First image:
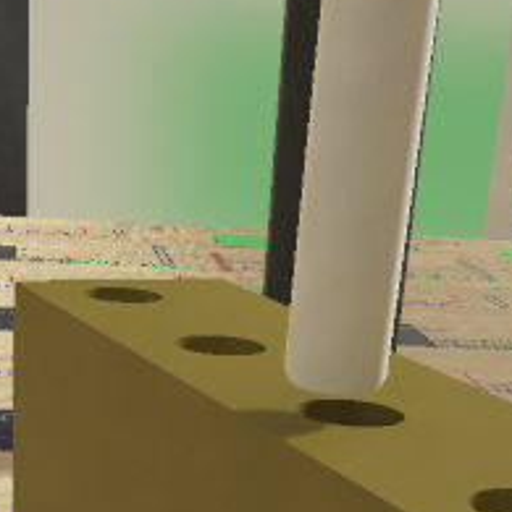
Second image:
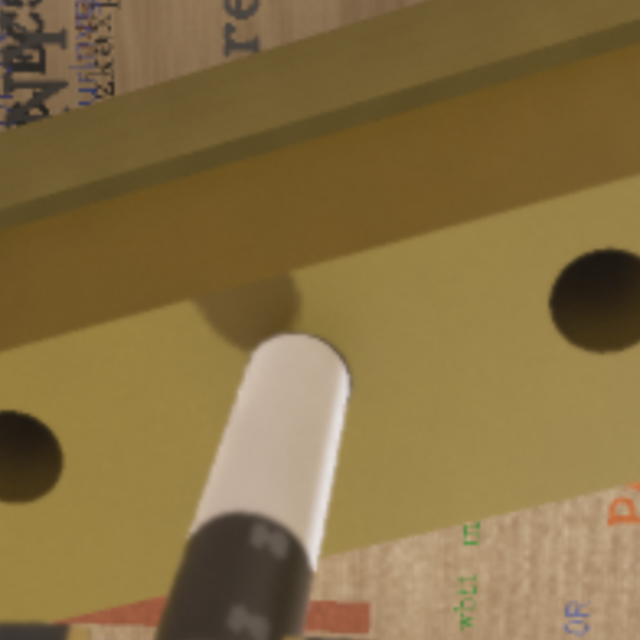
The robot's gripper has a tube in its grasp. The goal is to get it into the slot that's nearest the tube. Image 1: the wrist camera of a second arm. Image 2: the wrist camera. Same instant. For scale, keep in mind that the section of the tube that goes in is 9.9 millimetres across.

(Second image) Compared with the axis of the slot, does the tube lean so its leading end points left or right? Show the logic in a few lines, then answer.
Leading end at x=297, y=377
30 mm back along its center line: x=256, y=536
If it were straight, that would be at x=289, y=539
The difference has a component of 34.1 px left
At about 12.9 px/mm, that's 34.1 / 12.9 = 2.6 mm
Its back end leans asin(2.6 / 30) = 5° that way, so its leading end points right
Final answer: right
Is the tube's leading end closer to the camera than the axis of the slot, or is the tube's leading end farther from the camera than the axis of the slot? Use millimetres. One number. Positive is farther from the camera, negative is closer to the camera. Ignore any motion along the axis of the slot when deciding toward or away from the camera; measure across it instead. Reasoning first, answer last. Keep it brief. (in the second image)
The second image: leading end at x=297, y=377, slot at x=297, y=382
The first image: leading end at x=334, y=380, slot at x=350, y=412
Let g be the gap along the axis, d the offset away from the second image's camera, and s the offset to the right in the second image
s ≈ 0.0 mm
In the second image it looks -0.5 mm out along the axis: 0.42 g + 0.91 d = -0.5
In the first image it looks 2.9 mm out along the axis: 0.97 g + 0.05 d + 0.23 s = 2.9
Solving: g = 3.1 mm, d = -2.0 mm
Final answer: -2.0
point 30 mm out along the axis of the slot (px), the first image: x=387, y=78
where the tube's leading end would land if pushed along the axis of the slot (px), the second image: x=298, y=364
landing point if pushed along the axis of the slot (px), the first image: x=330, y=411
